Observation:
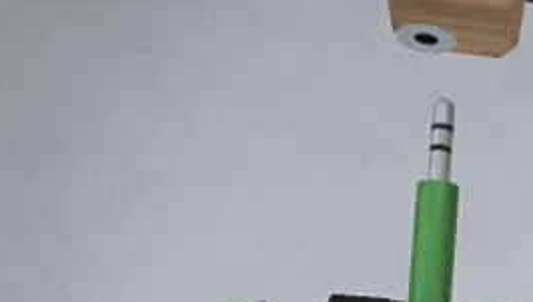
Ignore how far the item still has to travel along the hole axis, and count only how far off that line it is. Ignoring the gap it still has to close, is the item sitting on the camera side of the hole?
No
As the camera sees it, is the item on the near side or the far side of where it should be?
the far side
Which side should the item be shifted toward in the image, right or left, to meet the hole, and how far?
Left, 3.6 mm
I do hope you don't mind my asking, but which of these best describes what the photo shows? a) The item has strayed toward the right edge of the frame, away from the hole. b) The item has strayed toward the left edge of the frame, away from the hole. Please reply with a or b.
a
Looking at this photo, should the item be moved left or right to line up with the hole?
It should be moved left.
